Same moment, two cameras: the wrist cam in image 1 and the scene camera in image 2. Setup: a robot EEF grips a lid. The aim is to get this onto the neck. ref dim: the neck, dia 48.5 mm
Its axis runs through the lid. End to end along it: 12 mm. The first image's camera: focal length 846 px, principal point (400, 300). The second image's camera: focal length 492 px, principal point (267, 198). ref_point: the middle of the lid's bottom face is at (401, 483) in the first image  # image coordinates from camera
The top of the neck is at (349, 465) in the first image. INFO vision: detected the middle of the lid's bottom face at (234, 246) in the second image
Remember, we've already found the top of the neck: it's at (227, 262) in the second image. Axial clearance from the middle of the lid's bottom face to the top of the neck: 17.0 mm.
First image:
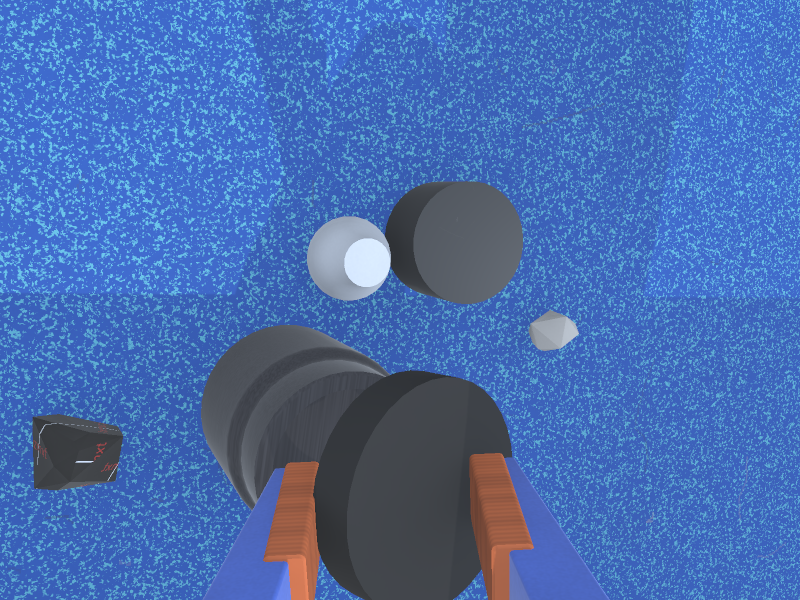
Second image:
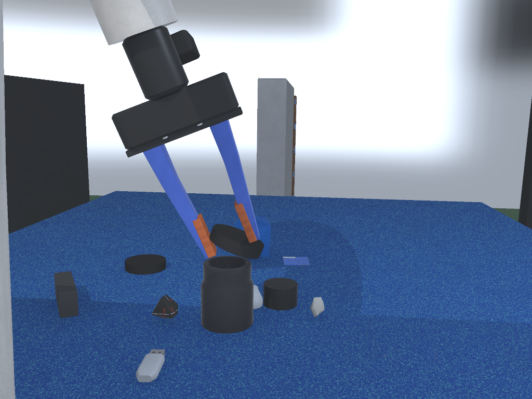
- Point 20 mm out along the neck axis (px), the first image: (377, 491)
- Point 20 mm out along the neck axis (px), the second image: (227, 243)
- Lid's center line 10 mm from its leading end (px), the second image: (238, 237)
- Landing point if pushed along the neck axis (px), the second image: (234, 262)
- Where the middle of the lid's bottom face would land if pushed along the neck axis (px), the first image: (376, 462)

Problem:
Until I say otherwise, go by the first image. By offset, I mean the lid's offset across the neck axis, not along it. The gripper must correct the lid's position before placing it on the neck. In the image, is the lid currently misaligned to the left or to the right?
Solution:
To the right

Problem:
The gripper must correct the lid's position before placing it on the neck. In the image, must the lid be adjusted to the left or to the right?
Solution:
To the left

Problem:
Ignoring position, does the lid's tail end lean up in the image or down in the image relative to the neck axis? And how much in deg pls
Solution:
Up, 1 degree

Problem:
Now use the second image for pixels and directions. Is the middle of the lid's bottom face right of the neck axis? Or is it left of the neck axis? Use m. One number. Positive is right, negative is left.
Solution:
0.007

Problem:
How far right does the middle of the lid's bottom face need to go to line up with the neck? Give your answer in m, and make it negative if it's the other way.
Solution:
-0.007
